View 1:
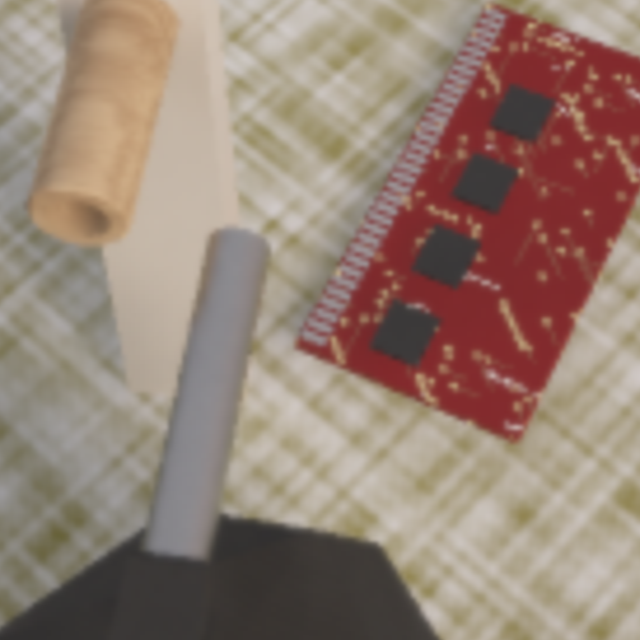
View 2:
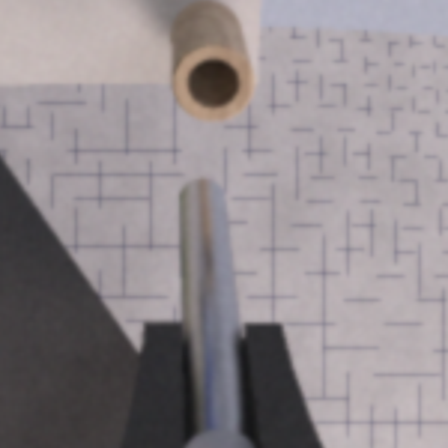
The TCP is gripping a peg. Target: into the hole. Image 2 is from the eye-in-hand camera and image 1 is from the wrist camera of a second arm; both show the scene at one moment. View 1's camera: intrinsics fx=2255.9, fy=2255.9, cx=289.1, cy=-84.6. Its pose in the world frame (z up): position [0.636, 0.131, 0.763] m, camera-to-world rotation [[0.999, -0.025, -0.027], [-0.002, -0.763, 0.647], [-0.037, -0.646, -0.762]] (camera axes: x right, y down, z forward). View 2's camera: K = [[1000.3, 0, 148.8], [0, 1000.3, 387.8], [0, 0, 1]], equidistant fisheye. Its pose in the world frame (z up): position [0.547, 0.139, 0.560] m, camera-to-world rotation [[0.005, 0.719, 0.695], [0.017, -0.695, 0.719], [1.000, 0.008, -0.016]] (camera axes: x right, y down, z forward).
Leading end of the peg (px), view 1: x=239, y=244
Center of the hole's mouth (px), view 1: x=77, y=218
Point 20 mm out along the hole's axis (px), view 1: x=33, y=390
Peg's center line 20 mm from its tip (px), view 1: x=203, y=419
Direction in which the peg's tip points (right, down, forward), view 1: [0.16, -0.76, 0.63]
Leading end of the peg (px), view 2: x=202, y=200
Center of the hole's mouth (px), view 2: x=213, y=83
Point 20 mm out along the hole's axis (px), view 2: x=220, y=135
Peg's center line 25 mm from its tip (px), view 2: x=208, y=286
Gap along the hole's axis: 0.2 mm
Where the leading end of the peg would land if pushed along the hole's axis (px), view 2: x=202, y=199
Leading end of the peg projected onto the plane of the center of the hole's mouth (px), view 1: x=239, y=243
